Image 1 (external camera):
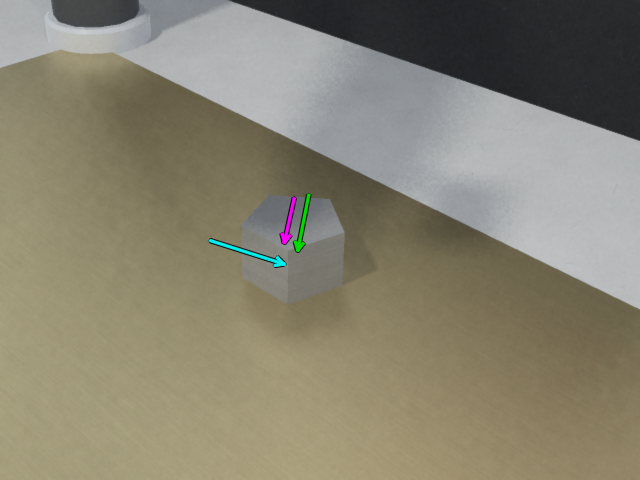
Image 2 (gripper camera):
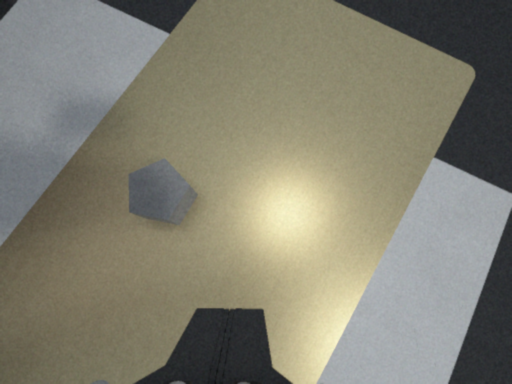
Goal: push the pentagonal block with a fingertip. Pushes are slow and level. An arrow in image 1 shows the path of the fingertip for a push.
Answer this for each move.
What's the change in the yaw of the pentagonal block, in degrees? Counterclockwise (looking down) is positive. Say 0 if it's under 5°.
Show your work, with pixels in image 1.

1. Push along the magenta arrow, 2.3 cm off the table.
Center of mass: [294, 246]
Path: [294, 198] to [284, 242]
Looking along the push, its line passes 0.5 cm right of the center of mass.
Pushing on the right turns it counterclockwise.
Answer: 26
